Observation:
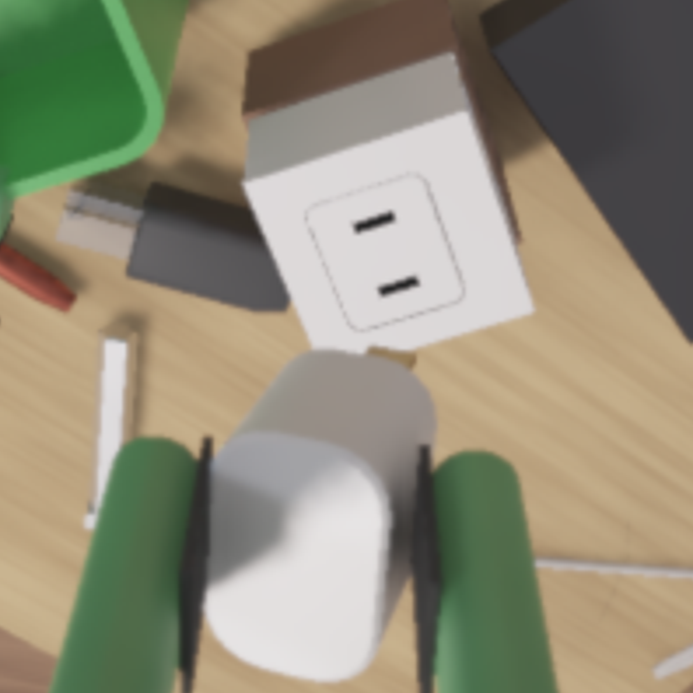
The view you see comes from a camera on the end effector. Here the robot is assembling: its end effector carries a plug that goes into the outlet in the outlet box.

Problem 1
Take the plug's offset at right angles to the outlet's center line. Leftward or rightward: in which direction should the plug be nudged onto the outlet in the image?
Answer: Rightward

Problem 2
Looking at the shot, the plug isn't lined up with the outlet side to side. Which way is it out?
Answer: Left

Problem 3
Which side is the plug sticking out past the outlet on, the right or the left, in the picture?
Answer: left

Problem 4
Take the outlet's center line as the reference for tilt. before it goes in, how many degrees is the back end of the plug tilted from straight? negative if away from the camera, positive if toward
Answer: +10°

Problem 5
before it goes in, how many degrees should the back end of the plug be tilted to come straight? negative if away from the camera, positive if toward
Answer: -10°

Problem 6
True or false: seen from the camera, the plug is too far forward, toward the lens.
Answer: True

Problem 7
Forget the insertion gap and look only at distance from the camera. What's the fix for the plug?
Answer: Move it away from the camera.

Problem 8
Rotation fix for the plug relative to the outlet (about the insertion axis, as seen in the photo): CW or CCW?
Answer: CCW

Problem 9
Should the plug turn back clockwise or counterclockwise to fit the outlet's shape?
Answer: counterclockwise

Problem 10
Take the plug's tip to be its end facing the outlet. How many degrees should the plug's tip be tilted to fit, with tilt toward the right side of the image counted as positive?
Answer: -16°

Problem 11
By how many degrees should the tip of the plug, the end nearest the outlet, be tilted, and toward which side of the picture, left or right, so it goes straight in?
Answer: 16° to the left

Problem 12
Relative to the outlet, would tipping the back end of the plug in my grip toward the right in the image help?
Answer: Yes
